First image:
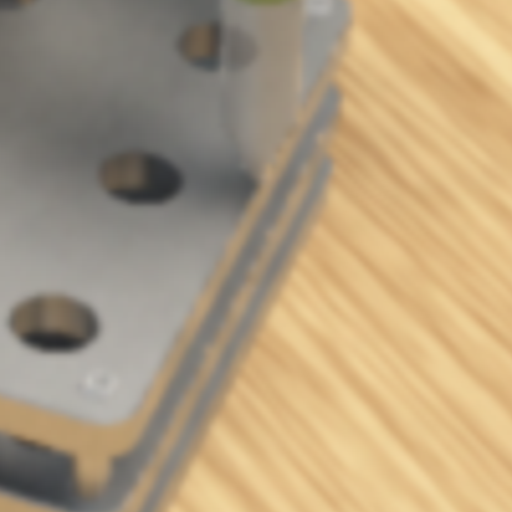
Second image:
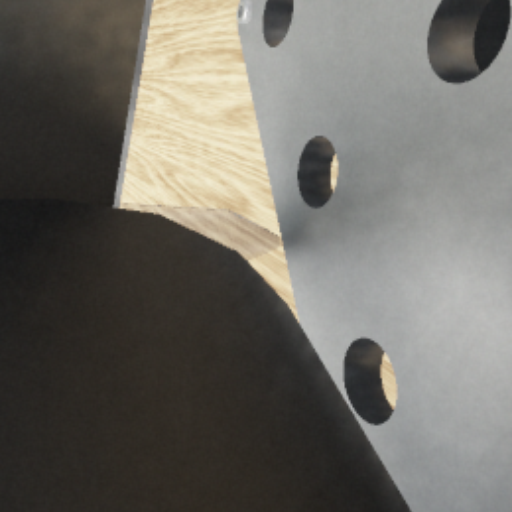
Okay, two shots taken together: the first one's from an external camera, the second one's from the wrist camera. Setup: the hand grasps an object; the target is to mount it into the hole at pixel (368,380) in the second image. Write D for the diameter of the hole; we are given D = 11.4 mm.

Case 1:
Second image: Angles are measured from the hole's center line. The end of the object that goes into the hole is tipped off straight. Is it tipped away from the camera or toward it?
away
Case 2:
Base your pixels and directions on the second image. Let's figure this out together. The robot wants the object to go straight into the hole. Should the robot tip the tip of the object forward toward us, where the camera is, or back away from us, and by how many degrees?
Forward toward us, 4.2 degrees.
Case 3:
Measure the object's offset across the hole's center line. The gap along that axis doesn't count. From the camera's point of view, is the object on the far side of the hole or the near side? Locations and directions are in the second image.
The far side
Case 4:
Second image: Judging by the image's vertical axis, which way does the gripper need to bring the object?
Down
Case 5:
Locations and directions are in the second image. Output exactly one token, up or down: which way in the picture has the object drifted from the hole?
up
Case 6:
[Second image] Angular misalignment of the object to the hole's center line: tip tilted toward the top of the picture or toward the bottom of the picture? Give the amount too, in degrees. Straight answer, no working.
Down, 2.1°
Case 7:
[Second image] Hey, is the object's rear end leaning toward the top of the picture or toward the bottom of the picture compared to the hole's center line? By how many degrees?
Up, 2.1°
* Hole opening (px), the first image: (217, 47)
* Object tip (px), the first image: (258, 174)
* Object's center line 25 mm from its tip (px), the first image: (263, 12)
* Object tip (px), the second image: (276, 241)
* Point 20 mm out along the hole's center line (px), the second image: (221, 380)
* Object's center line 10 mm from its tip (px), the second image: (220, 238)
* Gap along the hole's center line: 1.2 mm
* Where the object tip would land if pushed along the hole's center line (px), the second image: (283, 242)
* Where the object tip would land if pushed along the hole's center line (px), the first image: (257, 182)
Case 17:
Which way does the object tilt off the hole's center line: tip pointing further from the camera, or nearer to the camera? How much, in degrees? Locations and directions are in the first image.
Nearer, 0.3°
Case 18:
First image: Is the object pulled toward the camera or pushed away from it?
pulled
